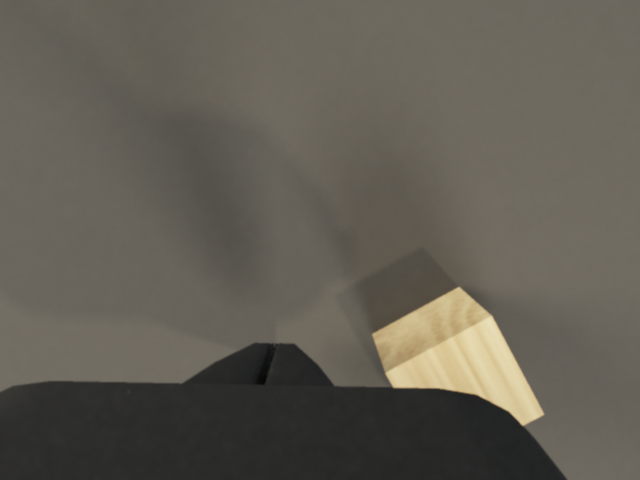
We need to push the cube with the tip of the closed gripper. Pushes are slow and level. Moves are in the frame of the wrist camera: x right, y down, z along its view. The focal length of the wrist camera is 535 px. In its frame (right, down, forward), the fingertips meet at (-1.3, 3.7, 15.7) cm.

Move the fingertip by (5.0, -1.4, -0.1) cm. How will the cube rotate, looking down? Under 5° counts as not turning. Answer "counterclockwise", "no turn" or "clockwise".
clockwise

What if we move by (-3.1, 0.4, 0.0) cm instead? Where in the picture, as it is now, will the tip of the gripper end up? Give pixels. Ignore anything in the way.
(167, 379)
